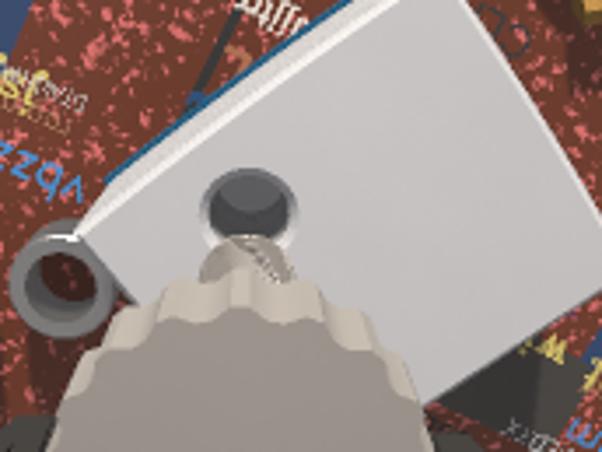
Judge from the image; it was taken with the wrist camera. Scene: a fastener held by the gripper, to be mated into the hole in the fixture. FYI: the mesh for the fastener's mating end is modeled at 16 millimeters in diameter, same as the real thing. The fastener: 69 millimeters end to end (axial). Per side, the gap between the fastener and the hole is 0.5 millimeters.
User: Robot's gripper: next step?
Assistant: It's lined up and straight, so slide it straight in.
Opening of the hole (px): x=248, y=216
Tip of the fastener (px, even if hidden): x=247, y=278
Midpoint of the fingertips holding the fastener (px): x=242, y=450
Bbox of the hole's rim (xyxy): [207, 177, 289, 255]
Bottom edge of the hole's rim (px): x=248, y=255
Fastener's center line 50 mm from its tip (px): x=242, y=411
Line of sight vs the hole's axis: 14 degrees
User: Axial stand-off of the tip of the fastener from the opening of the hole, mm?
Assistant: Can't tell exactly from nearly end-on: roughly 33 to 54 mm. A look from the side would settle it.
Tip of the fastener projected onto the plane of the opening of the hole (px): x=250, y=217
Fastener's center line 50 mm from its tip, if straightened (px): x=241, y=411
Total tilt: 0 degrees
